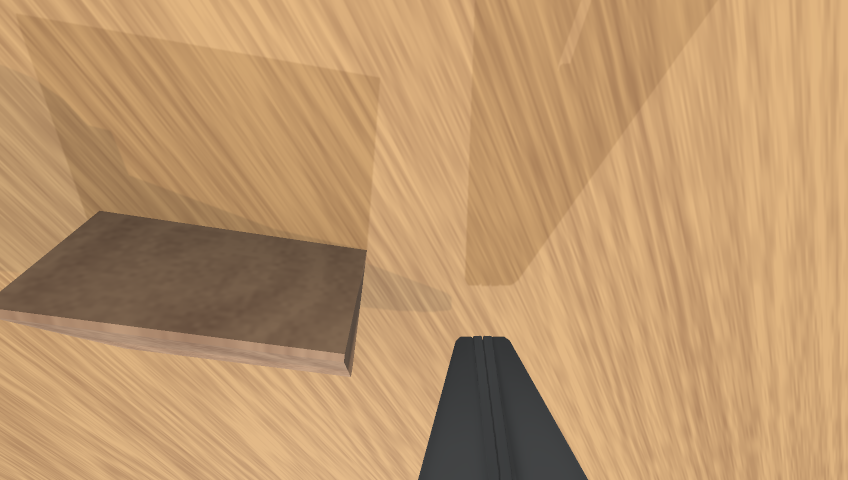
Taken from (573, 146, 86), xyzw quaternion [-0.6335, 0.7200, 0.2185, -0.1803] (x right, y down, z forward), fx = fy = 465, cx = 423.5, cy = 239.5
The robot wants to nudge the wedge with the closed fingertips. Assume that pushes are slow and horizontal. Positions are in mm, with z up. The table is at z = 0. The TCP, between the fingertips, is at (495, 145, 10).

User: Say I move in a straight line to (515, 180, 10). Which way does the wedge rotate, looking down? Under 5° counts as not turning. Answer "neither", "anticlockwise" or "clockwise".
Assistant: anticlockwise

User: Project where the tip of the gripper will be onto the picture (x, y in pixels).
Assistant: (307, 287)

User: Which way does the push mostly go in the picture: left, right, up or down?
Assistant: left
